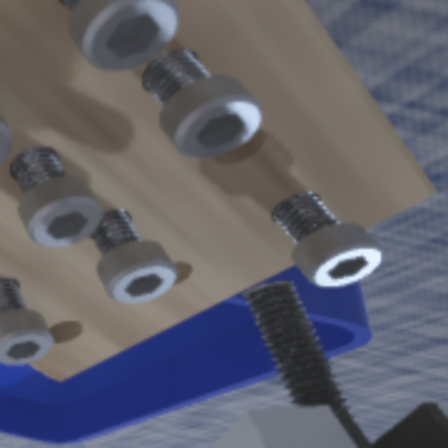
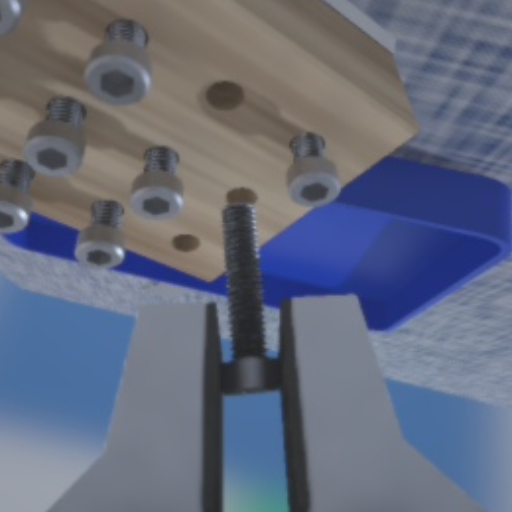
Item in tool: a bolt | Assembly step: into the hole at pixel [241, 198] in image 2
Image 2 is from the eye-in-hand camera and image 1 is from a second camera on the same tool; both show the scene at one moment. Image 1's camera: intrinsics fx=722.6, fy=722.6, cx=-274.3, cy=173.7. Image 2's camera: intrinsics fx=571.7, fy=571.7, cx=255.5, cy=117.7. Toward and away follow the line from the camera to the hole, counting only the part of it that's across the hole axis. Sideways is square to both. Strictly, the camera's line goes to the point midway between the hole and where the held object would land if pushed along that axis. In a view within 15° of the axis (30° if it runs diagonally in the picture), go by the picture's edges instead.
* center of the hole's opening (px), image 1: [170, 275]
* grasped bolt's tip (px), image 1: [267, 287]
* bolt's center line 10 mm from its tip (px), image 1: [308, 378]
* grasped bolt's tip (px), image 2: [238, 208]
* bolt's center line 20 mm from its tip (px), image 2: [249, 360]
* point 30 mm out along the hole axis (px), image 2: [246, 373]
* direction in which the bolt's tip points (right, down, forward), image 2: [-0.09, -0.89, 0.46]
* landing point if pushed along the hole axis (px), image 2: [236, 146]
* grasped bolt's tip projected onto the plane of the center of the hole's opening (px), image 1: [209, 209]

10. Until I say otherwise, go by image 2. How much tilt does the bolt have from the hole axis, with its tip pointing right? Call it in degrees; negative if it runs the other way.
-3

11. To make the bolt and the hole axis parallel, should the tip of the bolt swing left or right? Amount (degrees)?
right, 3°

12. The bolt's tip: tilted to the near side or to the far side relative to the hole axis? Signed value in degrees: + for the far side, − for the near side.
-20

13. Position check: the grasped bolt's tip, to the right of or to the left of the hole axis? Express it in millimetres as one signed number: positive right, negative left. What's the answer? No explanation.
-1

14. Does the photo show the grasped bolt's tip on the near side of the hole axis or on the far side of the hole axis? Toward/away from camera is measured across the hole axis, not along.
near side

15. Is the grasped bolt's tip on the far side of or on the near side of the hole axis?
near side

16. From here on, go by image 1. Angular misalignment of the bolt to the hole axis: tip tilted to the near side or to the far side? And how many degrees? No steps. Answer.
near side, 17°

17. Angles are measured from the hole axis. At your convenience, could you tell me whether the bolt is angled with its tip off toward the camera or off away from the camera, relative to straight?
Toward
